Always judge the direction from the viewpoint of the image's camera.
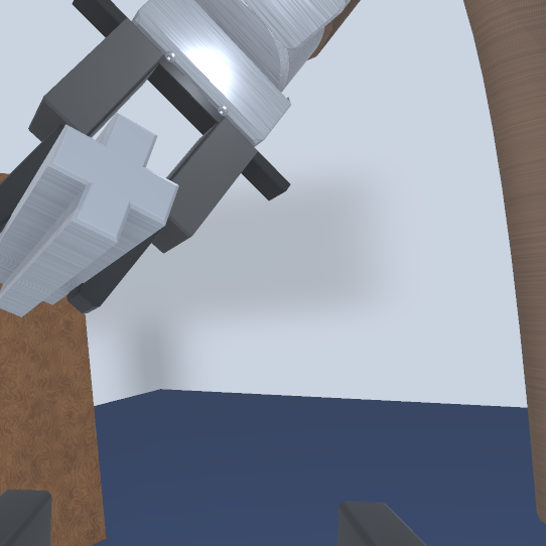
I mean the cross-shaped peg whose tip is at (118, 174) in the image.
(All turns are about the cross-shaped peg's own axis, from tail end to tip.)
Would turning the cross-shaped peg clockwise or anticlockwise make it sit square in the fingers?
Clockwise

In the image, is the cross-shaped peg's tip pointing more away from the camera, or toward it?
Toward

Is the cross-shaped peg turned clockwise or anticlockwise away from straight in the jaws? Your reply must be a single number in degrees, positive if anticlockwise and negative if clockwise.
18
